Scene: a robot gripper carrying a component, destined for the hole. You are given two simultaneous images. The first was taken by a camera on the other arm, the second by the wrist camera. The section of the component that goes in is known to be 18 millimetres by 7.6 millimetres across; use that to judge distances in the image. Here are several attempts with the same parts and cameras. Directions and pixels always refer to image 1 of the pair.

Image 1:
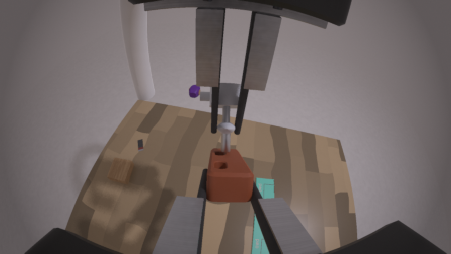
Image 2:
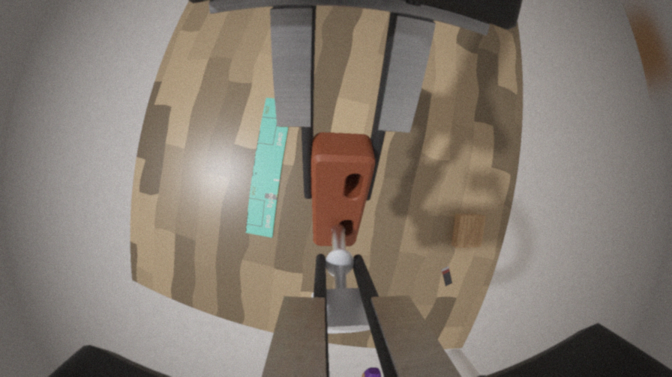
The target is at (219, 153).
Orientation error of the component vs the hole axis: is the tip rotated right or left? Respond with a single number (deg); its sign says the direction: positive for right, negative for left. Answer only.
2

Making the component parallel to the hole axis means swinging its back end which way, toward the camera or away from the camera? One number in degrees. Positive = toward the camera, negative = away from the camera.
2

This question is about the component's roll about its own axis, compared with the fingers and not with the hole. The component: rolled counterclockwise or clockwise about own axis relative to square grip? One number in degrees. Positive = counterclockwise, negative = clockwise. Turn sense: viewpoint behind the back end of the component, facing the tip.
3

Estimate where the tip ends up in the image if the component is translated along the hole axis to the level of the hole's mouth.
(225, 153)

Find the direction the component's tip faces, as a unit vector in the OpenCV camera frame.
[-0.02, 1.00, 0.02]

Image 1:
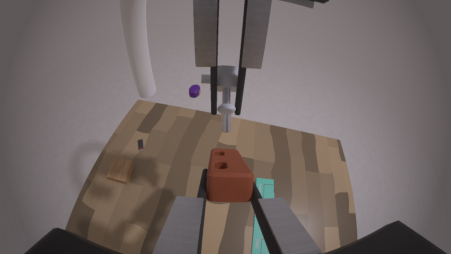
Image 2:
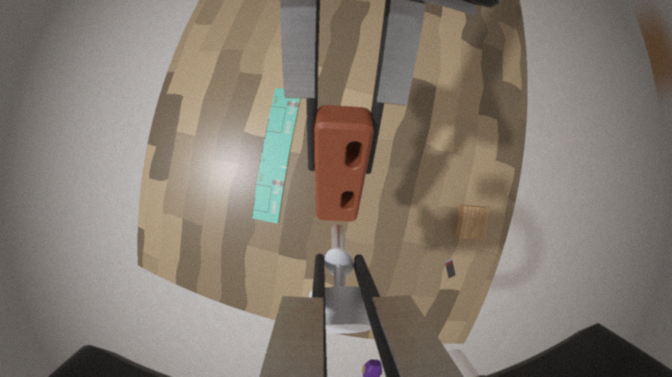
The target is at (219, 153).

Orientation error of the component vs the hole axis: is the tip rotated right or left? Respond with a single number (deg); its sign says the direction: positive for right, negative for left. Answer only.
2

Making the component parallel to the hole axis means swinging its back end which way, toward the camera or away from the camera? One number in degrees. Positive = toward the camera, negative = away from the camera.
0

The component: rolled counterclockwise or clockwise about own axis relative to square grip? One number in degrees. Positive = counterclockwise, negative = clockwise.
10

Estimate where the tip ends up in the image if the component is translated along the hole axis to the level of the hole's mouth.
(224, 151)

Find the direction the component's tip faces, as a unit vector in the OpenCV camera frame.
[-0.02, 1.00, 0.06]

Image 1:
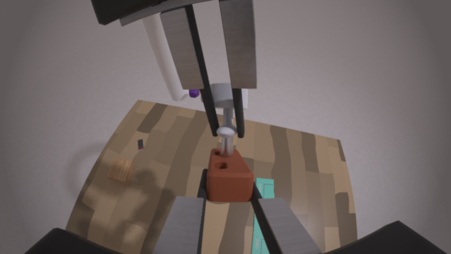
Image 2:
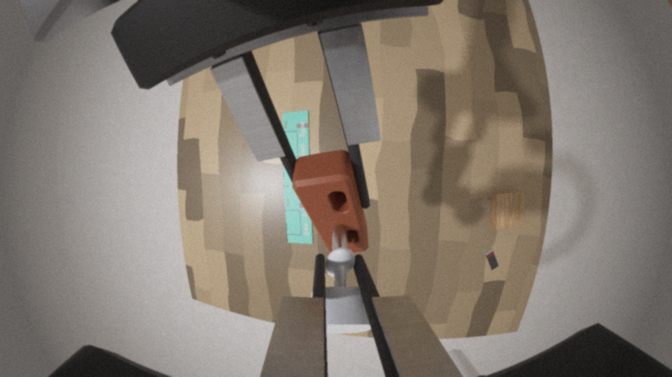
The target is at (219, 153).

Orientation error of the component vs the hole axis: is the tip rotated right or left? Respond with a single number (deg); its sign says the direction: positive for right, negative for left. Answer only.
1

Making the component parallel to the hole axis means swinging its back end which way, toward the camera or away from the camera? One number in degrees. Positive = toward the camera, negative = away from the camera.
-2

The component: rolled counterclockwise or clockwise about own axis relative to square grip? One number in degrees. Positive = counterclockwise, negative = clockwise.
-3

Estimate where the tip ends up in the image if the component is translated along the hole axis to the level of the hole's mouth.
(227, 155)

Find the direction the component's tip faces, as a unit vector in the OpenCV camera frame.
[-0.03, 1.00, 0.08]

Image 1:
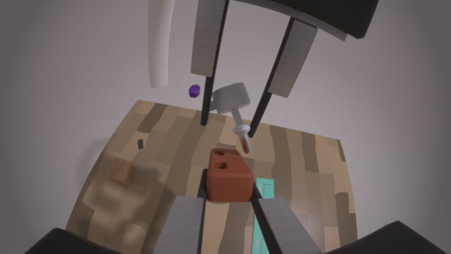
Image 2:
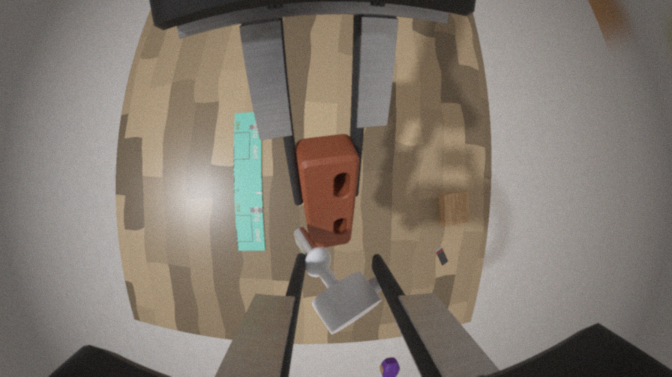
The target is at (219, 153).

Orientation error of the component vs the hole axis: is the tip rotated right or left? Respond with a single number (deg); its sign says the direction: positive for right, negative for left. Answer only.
22

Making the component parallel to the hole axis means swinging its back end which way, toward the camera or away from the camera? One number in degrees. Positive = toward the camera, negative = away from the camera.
1

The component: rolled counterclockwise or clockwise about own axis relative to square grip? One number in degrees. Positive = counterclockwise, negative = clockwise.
2

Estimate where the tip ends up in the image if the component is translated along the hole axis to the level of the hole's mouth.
(248, 155)

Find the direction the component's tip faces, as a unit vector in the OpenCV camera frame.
[0.32, 0.95, 0.01]

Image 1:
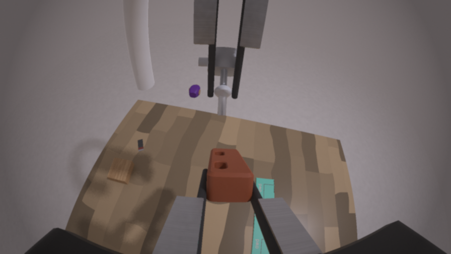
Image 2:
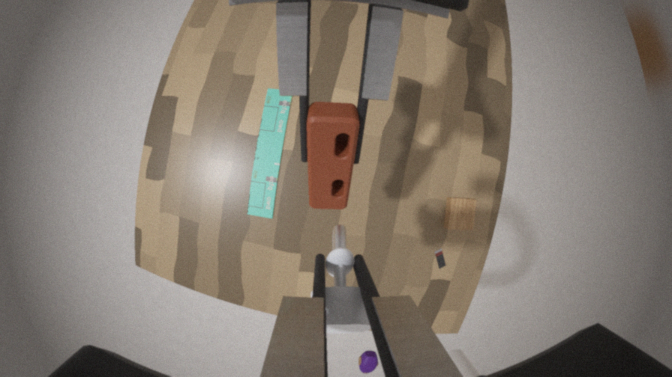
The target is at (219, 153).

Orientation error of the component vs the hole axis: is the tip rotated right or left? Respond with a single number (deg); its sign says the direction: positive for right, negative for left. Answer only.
0

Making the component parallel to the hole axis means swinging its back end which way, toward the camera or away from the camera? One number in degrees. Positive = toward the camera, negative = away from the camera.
0

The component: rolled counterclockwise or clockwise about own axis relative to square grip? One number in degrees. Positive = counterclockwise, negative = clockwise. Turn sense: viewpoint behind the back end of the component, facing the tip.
0

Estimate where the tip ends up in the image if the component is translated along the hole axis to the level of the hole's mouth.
(219, 153)

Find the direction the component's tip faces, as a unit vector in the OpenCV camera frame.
[-0.06, 1.00, 0.05]

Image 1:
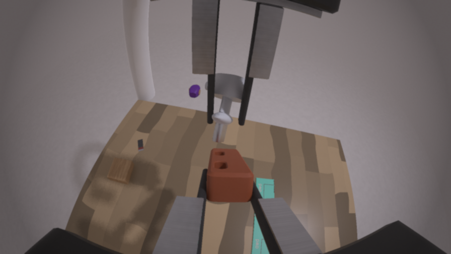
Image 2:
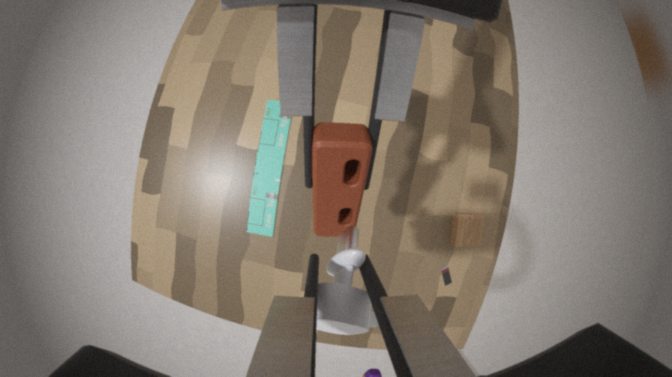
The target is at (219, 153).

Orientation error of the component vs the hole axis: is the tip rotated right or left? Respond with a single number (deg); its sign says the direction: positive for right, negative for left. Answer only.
-10

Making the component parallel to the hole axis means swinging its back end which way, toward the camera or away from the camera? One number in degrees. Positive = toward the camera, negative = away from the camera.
0

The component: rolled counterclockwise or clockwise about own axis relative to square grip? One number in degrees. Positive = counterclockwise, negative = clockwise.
-23

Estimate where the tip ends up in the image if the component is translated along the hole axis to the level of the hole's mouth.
(217, 152)

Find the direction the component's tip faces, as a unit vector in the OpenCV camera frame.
[-0.22, 0.97, 0.04]
